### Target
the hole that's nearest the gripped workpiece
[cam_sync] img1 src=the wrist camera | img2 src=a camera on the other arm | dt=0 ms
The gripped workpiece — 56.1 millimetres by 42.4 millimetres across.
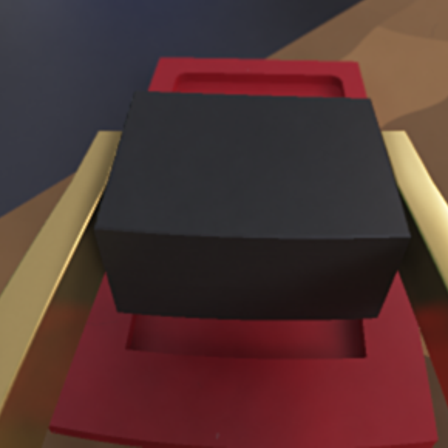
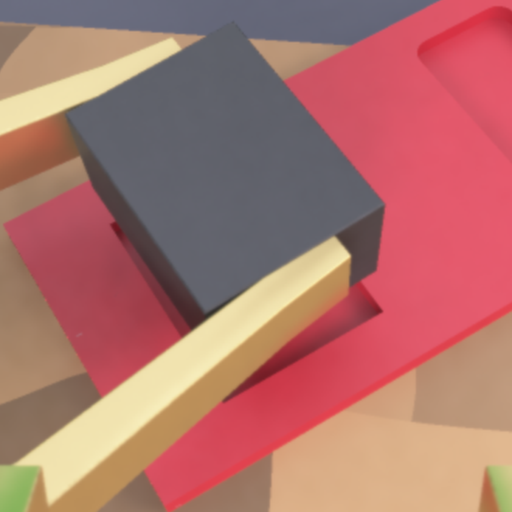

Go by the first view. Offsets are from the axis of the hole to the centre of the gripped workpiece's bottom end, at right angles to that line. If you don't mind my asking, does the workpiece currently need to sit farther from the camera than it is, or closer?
farther
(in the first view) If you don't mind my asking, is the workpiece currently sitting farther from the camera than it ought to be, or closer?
closer
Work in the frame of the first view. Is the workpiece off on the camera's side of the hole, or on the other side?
the camera's side
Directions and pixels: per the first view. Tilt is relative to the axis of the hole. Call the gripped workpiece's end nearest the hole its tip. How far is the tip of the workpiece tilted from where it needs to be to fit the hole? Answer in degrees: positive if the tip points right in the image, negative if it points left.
-2°
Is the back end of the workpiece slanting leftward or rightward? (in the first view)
It slants rightward.
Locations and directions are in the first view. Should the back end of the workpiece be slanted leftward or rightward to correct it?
It should be slanted leftward.
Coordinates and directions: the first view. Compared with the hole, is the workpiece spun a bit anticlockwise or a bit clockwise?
anticlockwise
